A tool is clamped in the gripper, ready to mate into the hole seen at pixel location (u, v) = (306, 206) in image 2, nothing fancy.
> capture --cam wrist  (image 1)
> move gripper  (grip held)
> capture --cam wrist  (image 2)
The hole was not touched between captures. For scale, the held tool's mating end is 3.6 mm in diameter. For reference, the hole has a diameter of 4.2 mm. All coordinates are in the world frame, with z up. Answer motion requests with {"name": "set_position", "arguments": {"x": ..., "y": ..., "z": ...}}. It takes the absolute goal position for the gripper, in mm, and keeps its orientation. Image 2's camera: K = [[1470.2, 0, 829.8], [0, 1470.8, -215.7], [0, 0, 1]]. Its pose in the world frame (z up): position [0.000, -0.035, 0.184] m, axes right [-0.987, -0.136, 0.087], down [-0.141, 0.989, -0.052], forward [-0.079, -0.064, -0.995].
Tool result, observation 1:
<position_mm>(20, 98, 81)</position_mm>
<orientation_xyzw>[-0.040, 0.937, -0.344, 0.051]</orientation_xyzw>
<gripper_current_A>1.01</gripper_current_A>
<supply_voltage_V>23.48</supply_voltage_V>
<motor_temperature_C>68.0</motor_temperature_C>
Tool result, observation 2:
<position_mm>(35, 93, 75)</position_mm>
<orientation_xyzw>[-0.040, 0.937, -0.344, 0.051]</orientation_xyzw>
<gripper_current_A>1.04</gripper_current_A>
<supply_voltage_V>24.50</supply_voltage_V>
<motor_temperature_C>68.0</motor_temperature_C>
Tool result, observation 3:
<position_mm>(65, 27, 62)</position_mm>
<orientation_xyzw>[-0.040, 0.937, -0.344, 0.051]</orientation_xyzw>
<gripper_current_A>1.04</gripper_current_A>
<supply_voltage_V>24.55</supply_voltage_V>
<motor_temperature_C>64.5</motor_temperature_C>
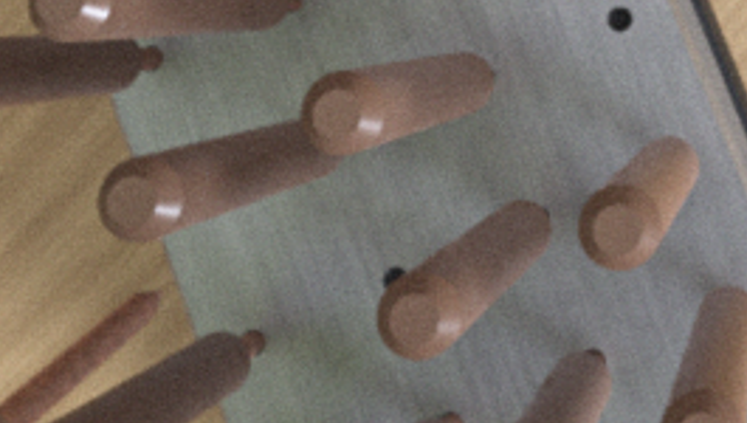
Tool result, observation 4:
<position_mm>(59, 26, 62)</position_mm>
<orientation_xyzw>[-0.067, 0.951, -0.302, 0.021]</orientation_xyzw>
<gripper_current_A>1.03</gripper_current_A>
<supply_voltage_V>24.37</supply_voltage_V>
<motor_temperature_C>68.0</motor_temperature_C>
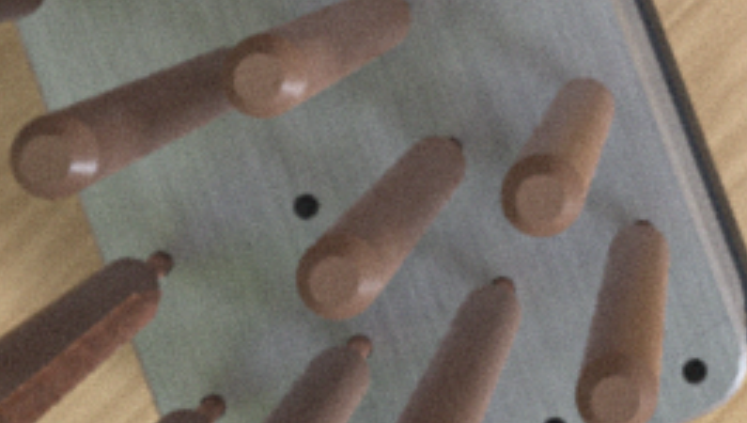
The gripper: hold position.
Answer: {"name": "set_position", "arguments": {"x": 59, "y": 26, "z": 62}}
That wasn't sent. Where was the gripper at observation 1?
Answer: (20, 98, 81)
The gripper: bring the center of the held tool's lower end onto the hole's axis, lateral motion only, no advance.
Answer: {"name": "set_position", "arguments": {"x": 59, "y": 31, "z": 62}}
